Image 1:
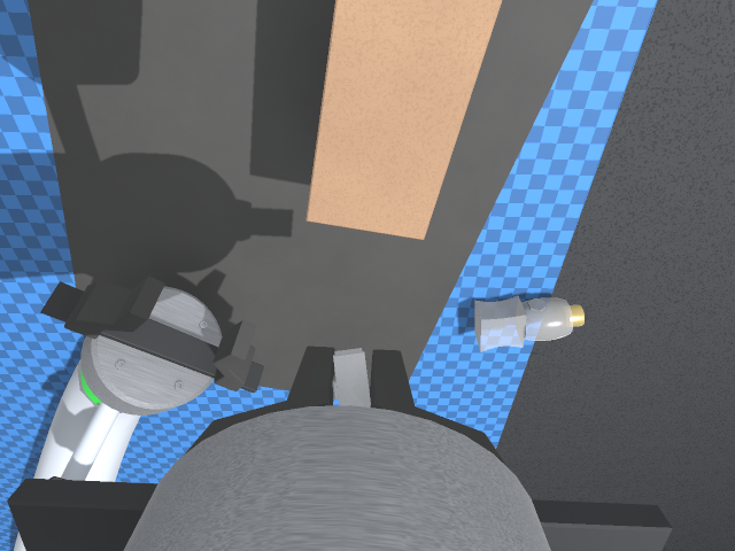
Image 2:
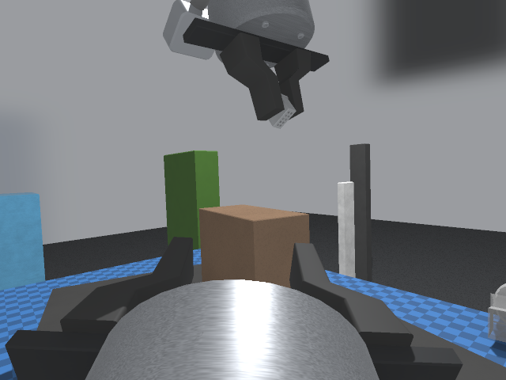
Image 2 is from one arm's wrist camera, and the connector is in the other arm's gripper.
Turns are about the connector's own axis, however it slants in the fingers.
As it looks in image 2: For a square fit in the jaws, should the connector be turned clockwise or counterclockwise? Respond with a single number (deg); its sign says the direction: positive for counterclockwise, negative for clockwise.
10
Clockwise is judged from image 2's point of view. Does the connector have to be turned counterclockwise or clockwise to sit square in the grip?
counterclockwise
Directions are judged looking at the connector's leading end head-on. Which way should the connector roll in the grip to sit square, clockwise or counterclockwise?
counterclockwise
